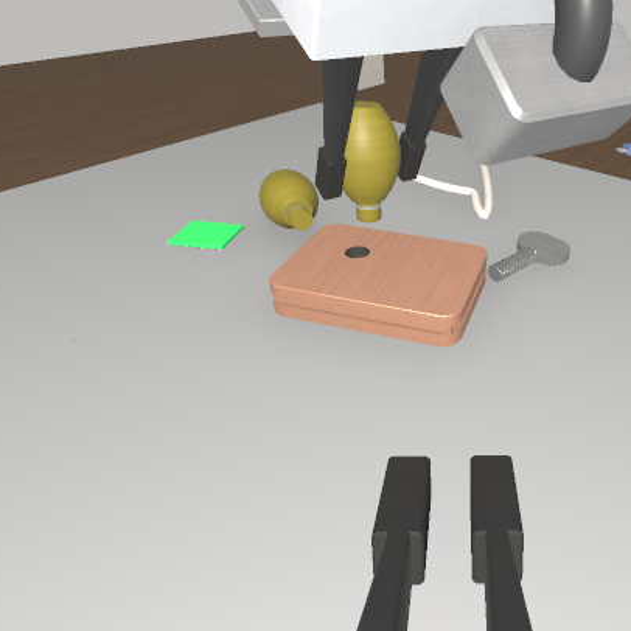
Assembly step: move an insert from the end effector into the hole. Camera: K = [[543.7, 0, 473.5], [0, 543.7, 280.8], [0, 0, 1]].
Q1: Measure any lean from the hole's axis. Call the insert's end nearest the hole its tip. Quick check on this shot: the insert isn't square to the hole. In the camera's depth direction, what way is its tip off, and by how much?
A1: Toward the camera, 4.6°
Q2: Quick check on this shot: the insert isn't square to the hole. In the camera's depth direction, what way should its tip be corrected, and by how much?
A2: Away from the camera, 4.6°
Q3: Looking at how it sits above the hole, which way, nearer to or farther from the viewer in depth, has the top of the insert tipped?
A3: Away from the viewer
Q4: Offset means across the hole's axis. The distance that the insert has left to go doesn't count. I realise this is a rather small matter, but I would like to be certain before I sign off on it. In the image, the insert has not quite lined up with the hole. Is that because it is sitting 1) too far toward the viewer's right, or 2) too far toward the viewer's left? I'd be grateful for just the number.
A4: 1
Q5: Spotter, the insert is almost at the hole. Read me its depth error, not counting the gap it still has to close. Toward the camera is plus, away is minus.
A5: -2.7 mm
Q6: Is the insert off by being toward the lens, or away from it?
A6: Away from the lens, 2.7 mm.
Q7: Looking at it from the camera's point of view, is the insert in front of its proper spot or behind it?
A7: behind
